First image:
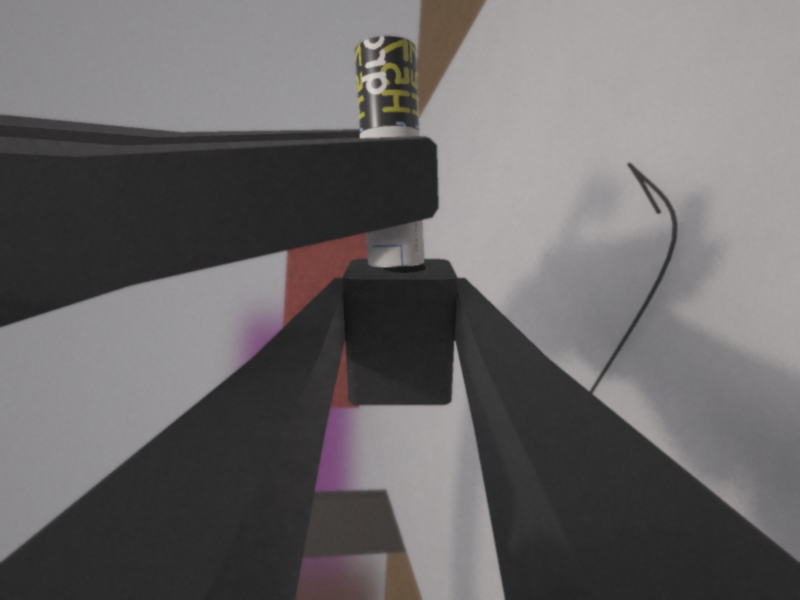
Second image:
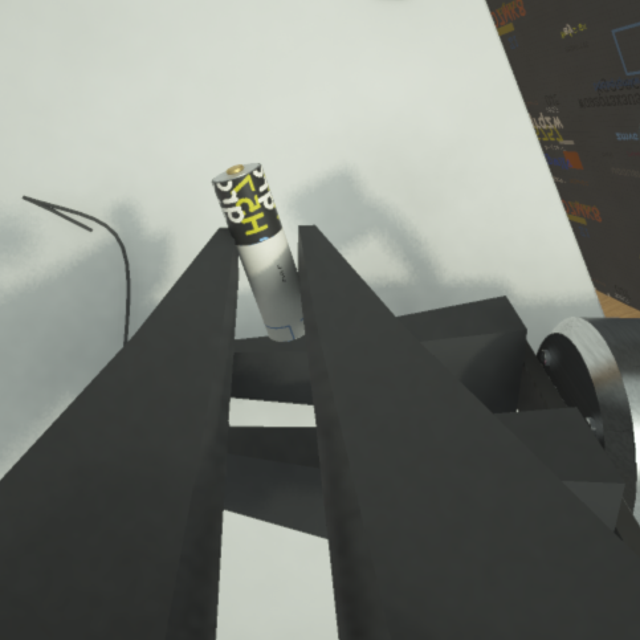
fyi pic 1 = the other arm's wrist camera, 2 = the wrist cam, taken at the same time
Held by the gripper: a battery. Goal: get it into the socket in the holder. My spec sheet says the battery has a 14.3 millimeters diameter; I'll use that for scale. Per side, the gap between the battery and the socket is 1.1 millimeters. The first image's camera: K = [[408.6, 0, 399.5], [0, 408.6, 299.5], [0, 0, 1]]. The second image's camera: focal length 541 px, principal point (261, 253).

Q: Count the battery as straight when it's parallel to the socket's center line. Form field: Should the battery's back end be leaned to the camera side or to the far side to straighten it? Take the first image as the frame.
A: The back end should be leaned 9° to the camera side.
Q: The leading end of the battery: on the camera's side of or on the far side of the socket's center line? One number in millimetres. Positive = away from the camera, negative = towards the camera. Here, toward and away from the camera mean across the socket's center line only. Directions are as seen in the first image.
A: -49
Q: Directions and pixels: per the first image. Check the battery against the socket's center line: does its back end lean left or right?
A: left
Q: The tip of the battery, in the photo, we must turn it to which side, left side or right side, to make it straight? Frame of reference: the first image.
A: left
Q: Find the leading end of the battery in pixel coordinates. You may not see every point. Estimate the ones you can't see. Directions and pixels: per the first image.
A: (396, 264)
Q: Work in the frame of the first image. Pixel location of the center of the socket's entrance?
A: (404, 266)
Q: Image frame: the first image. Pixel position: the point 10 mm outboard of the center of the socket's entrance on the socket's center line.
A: (404, 240)
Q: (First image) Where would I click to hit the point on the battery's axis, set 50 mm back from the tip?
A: (385, 48)
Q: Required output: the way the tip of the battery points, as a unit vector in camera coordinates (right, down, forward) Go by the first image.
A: [0.05, 0.98, 0.17]
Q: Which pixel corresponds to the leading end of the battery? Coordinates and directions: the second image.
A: (291, 328)
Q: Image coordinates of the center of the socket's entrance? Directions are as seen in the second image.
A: (150, 370)
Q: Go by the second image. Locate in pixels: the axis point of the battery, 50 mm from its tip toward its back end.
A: (235, 171)
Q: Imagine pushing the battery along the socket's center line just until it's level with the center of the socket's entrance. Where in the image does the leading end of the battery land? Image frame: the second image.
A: (297, 366)
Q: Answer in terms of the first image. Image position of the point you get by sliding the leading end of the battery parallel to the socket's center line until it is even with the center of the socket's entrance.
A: (396, 312)
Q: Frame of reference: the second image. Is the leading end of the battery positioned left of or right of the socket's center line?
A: right
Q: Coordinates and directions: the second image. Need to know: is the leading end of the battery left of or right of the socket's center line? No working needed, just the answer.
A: right
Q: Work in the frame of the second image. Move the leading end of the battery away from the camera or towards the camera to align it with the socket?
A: away
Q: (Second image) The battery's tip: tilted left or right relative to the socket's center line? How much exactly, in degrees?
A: right, 9°
